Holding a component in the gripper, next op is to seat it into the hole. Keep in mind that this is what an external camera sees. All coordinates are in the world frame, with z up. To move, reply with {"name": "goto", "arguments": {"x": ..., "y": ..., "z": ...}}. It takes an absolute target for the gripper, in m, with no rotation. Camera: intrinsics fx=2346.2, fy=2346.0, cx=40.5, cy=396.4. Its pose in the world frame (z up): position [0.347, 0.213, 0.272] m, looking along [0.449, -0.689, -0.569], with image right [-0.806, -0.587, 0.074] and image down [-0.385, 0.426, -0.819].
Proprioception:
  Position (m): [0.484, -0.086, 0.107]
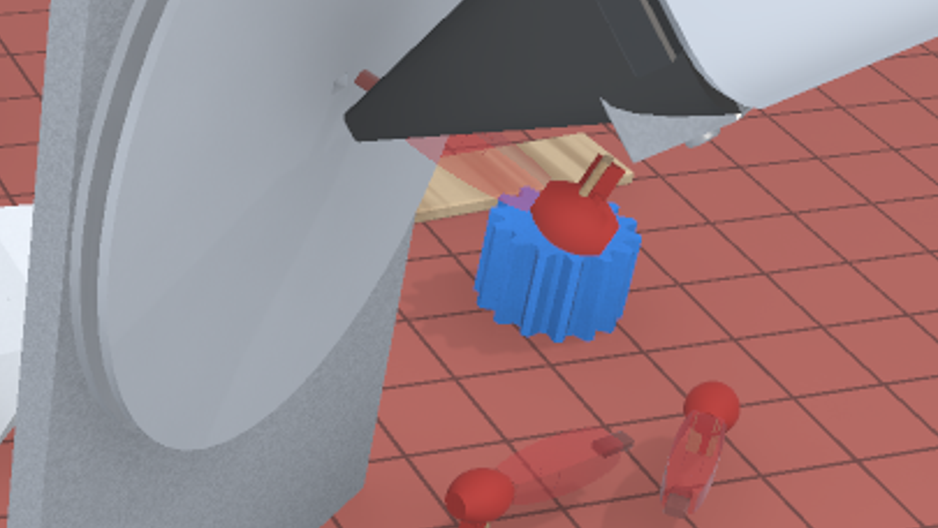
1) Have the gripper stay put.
{"name": "goto", "arguments": {"x": 0.484, "y": -0.086, "z": 0.107}}
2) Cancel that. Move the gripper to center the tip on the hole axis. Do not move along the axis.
{"name": "goto", "arguments": {"x": 0.484, "y": -0.083, "z": 0.106}}
